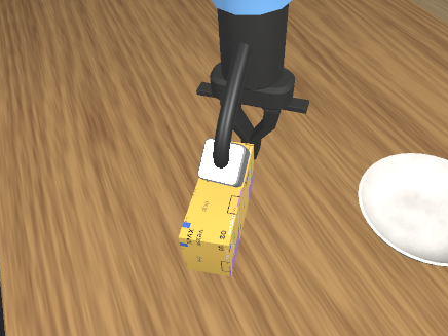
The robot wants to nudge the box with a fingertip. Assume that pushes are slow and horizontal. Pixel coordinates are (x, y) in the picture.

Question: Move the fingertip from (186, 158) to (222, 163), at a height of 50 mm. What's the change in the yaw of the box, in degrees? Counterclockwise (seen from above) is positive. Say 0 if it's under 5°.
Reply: -19
